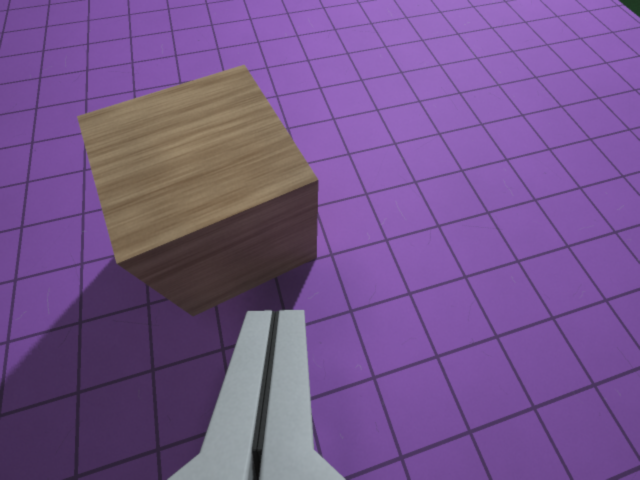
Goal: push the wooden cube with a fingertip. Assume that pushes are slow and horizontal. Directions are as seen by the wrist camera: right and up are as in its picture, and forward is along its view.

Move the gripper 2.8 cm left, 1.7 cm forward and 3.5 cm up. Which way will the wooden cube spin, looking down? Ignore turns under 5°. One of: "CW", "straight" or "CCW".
CW

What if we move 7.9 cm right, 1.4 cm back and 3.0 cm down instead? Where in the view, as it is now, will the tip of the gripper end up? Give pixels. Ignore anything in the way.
[592, 475]

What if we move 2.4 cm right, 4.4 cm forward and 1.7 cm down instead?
[347, 344]

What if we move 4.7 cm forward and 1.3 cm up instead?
[290, 274]

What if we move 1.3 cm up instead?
[277, 293]

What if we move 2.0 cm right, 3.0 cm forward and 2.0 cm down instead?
[339, 364]

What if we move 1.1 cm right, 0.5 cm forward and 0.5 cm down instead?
[315, 348]

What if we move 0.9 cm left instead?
[245, 337]
